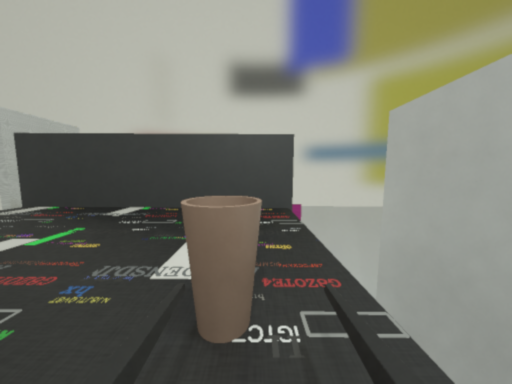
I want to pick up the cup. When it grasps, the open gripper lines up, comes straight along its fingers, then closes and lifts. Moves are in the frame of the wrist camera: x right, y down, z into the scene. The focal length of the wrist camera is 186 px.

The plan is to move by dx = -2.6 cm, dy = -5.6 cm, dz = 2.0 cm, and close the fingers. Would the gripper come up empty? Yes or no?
No

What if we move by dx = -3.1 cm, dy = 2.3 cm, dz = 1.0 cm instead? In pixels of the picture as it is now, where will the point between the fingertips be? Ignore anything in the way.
[211, 311]

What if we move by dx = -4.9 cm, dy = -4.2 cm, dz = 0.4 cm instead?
[184, 224]

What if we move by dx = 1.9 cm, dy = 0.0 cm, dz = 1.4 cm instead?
[279, 277]

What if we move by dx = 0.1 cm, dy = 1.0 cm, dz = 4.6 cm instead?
[256, 271]

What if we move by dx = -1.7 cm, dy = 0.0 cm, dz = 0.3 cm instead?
[230, 285]

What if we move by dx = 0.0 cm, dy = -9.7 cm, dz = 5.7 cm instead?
[255, 157]

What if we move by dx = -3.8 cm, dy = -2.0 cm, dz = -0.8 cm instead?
[193, 262]
